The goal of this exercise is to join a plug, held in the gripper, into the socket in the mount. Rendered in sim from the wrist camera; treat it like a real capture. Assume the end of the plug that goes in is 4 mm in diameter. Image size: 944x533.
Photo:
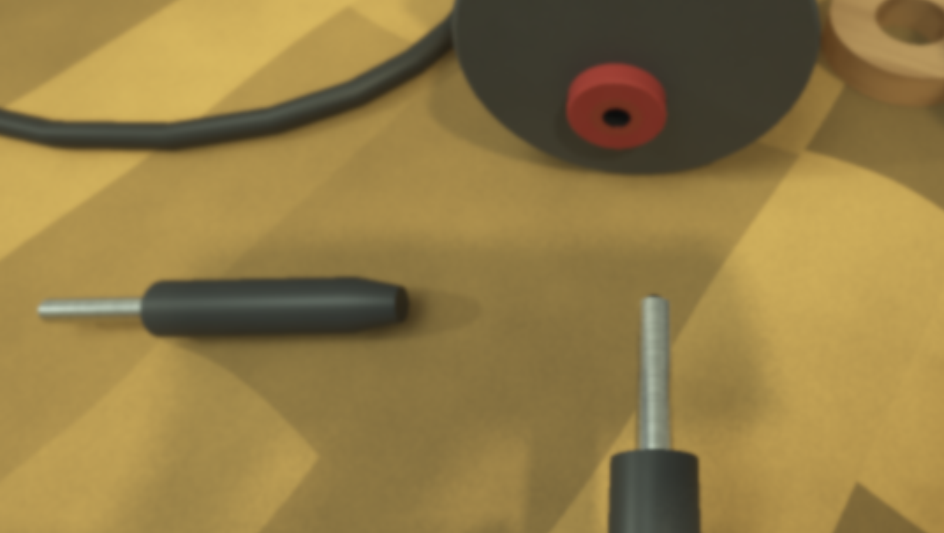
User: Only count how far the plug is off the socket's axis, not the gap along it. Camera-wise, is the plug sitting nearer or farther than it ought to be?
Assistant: nearer

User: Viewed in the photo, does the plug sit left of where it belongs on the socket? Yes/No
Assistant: No

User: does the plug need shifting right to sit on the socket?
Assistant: no

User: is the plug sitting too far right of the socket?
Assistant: yes
